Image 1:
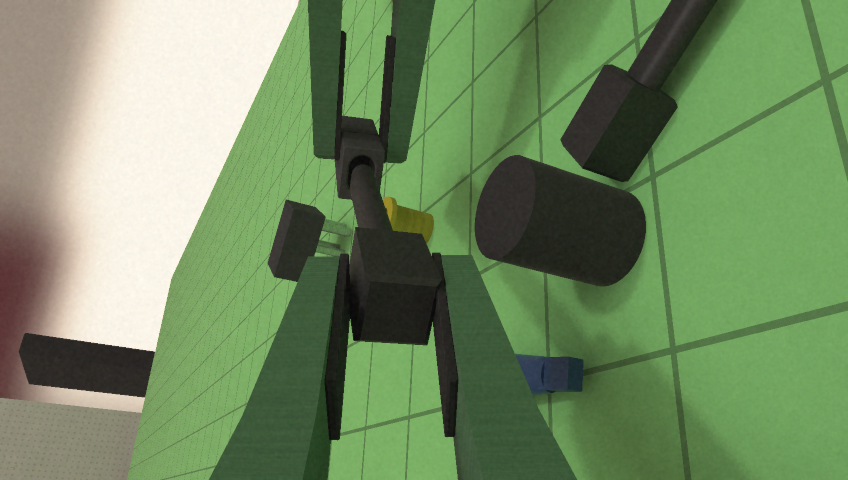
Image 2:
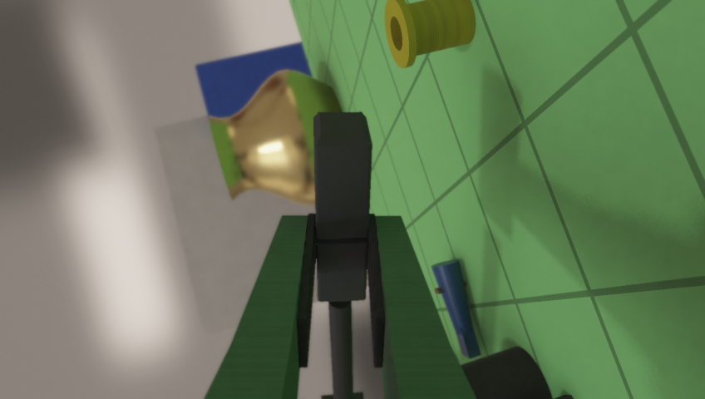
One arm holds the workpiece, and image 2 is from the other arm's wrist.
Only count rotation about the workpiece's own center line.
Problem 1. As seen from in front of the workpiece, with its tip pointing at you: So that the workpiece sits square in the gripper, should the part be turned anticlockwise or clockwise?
clockwise
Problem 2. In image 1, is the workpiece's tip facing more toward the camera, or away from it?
away
